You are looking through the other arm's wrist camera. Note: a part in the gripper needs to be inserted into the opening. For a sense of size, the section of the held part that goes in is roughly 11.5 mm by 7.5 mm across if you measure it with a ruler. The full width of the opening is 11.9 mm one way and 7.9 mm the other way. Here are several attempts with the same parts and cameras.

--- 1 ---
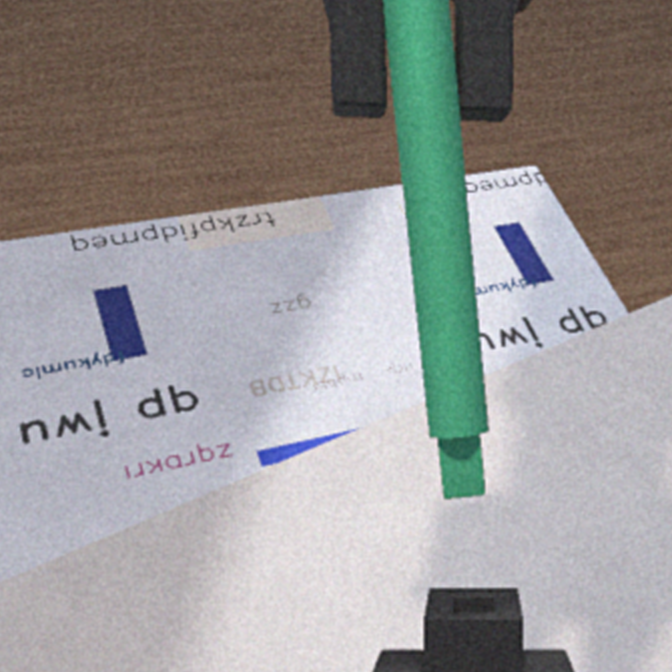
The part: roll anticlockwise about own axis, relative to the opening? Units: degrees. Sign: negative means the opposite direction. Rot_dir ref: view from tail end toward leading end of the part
-1
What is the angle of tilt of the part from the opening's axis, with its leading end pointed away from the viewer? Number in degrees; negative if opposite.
-2
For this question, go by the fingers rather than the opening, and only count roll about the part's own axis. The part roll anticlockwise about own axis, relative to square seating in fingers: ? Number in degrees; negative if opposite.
-9
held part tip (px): (465, 494)

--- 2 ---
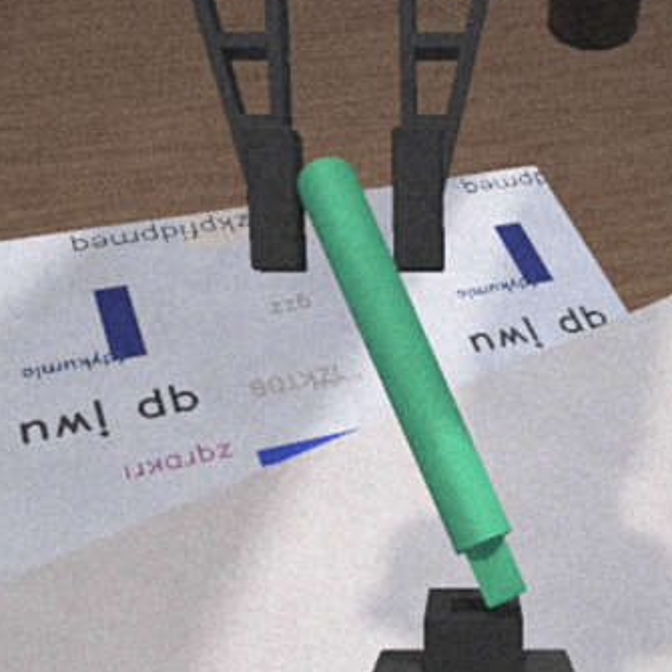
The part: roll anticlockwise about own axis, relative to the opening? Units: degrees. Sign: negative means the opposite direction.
0
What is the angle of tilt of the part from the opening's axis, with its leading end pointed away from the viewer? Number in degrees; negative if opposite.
-14
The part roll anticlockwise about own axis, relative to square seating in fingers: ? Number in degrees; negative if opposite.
-3
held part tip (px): (508, 598)

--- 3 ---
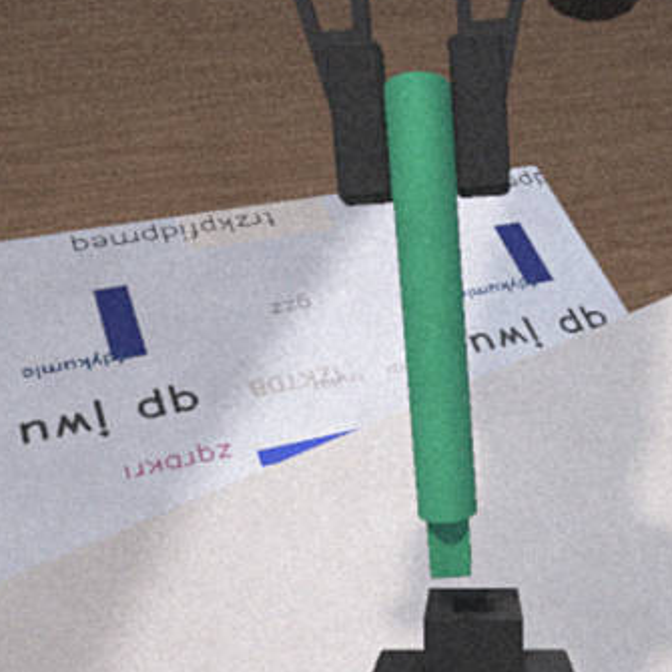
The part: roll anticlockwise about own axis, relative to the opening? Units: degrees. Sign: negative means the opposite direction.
0
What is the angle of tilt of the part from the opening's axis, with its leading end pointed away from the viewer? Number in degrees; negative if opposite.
0
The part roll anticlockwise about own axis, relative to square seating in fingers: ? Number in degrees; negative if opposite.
0
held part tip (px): (451, 570)

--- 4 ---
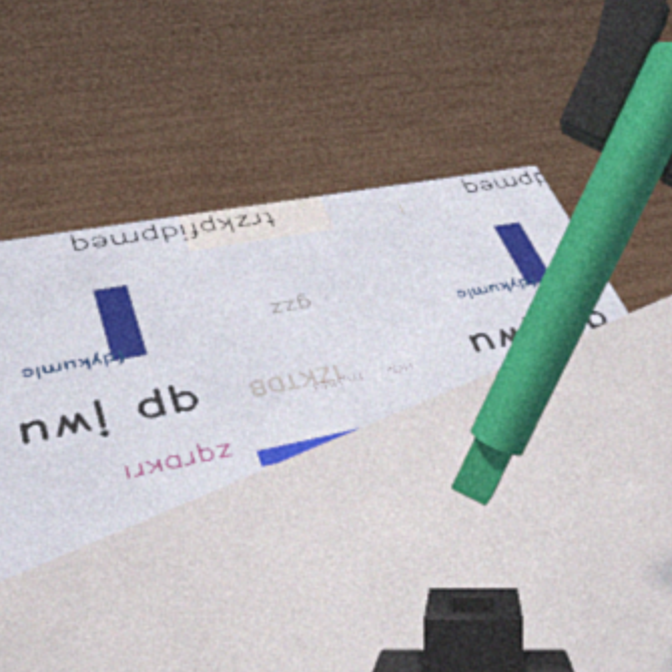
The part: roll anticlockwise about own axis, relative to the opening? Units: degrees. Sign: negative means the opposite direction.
-7
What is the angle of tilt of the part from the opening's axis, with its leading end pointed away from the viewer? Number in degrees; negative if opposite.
2
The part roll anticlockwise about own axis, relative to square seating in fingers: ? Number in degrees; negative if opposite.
0
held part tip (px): (471, 493)
